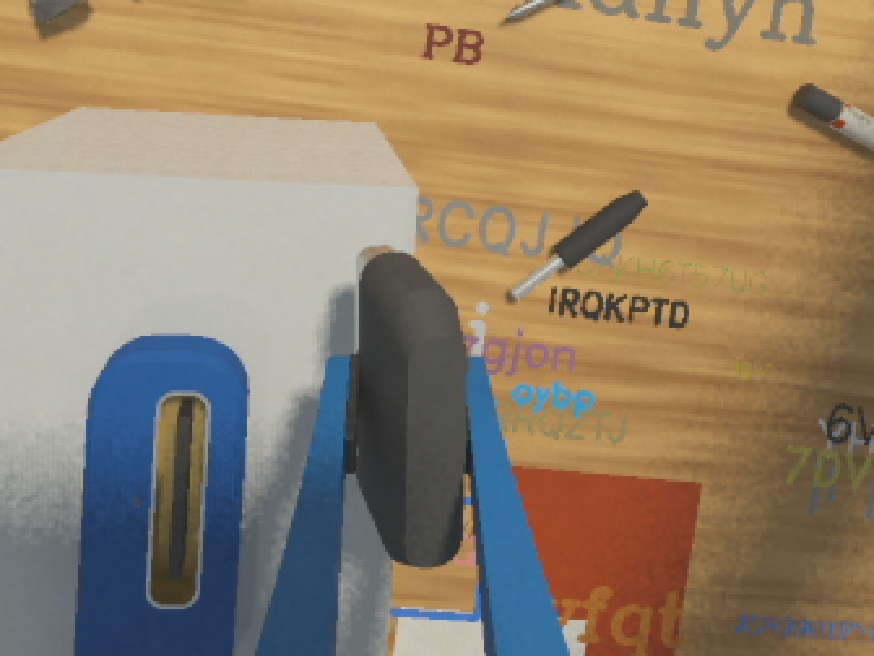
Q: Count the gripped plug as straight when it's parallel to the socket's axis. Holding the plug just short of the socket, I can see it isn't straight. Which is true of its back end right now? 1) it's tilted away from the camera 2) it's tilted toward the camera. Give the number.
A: 1

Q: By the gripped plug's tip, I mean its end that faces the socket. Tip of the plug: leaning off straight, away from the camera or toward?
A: Toward

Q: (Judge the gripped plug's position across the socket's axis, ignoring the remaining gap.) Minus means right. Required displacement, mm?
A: 29.9 mm

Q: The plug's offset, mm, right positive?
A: 29.9 mm

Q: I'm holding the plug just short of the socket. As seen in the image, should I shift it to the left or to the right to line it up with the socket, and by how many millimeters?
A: To the left, 29.9 mm

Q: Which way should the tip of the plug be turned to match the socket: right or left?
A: Right

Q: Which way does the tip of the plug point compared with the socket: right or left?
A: Left

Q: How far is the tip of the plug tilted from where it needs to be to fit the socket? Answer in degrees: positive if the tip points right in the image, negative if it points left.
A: -11°

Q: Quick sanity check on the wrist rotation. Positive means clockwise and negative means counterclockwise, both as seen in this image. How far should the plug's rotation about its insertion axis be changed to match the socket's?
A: 4°

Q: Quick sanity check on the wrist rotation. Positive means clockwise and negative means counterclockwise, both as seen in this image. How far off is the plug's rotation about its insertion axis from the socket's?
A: -4°

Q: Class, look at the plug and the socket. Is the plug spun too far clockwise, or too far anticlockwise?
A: anticlockwise

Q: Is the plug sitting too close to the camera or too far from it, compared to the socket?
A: Too close
